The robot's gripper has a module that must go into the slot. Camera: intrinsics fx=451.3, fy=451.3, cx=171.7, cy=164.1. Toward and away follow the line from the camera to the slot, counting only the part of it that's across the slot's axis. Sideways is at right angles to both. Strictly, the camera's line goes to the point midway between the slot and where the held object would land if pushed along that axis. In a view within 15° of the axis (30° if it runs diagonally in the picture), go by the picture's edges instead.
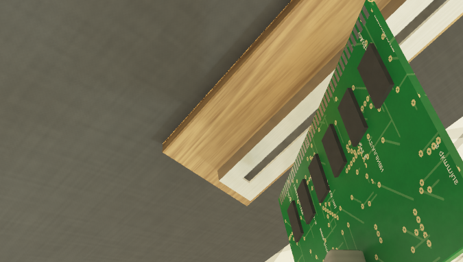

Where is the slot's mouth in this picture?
(335,97)
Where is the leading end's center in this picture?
(312,125)
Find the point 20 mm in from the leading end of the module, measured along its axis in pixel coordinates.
(331,180)
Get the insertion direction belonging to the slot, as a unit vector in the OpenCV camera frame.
[-0.01, -0.57, 0.82]
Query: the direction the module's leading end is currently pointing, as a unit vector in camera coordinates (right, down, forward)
[-0.09, -0.82, 0.56]
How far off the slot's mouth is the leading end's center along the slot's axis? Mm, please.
23.9 mm
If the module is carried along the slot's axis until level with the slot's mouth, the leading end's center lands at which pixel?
(294,91)
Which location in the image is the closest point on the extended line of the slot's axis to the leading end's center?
(358,132)
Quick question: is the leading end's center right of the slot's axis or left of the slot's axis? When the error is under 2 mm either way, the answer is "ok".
Left
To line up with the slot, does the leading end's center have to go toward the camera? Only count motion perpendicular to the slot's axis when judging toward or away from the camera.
No
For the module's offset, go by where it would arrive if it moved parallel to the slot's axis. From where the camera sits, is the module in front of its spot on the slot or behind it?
in front
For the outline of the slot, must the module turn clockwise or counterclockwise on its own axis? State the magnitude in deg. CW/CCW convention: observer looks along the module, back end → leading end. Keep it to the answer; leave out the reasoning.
37° clockwise
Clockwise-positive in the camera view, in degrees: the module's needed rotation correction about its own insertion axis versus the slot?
37°
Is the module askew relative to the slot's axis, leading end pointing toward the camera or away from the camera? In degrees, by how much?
20° toward
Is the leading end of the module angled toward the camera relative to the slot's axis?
Yes
